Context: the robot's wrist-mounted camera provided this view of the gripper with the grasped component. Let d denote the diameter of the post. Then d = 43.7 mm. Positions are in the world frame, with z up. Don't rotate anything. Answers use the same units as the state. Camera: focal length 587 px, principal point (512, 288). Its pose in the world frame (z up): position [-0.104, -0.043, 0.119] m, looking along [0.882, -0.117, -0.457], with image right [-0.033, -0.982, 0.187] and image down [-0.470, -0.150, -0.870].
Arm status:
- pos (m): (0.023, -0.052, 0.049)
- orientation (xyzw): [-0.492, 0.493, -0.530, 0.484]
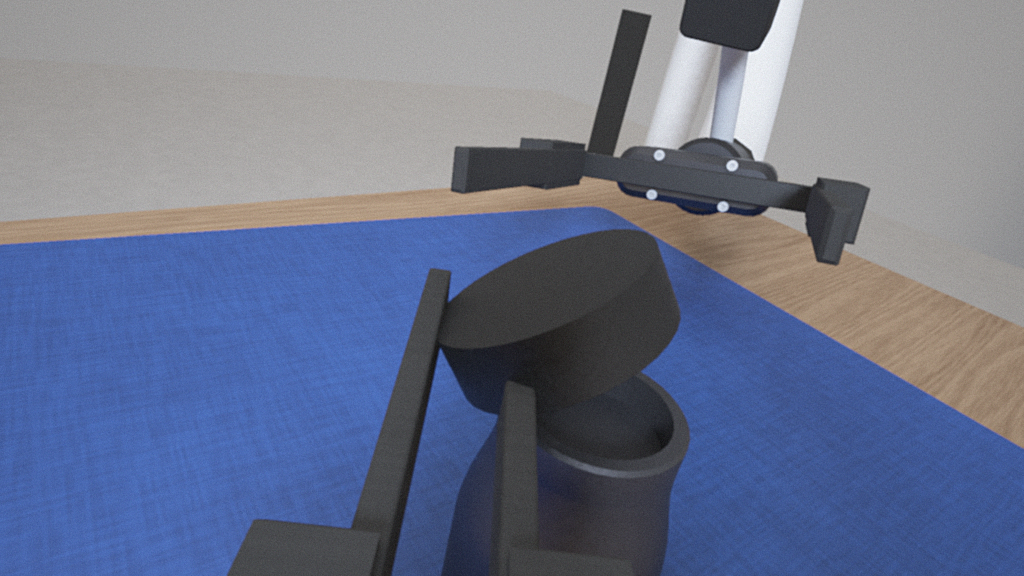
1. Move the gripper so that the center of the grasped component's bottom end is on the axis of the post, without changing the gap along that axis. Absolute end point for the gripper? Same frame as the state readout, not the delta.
(0.022, -0.062, 0.049)
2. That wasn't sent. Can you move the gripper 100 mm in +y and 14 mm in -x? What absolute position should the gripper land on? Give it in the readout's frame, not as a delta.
(0.009, 0.048, 0.049)
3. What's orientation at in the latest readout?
[-0.492, 0.493, -0.530, 0.484]
